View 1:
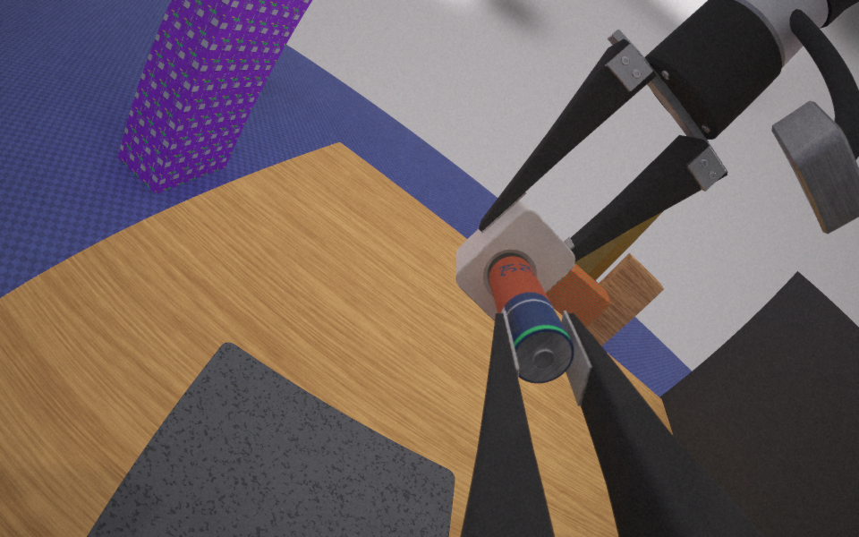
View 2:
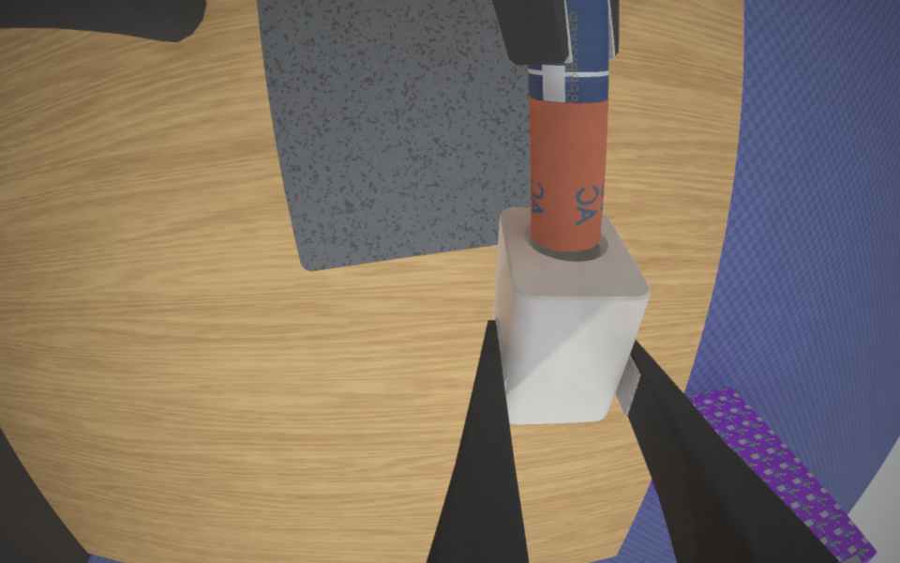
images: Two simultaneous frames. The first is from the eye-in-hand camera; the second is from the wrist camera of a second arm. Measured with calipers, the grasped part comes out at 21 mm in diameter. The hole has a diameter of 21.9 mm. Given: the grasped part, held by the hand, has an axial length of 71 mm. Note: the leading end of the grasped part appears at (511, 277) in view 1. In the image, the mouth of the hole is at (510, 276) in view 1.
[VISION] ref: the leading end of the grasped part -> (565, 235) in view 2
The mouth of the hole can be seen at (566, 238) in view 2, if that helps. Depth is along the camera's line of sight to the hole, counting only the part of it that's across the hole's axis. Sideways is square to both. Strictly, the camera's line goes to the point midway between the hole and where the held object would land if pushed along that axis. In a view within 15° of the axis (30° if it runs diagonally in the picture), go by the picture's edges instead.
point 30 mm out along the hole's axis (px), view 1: (518, 297)
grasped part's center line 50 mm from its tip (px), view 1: (531, 328)
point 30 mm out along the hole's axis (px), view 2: (579, 142)
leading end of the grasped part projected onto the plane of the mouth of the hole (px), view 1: (510, 276)
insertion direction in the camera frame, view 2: [0.00, 0.81, 0.58]

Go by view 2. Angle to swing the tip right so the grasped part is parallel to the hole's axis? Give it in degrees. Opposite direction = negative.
-5

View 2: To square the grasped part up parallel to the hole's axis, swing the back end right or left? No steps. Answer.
right
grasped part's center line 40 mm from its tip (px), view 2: (568, 101)
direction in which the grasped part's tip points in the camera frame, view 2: [0.08, 0.83, 0.55]

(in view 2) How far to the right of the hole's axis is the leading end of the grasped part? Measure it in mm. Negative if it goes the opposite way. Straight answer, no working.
-0.4
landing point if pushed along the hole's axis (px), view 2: (565, 238)

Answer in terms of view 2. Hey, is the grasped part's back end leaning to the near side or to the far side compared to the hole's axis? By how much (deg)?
far side, 1°

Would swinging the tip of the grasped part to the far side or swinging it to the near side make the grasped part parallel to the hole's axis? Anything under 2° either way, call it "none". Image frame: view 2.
none
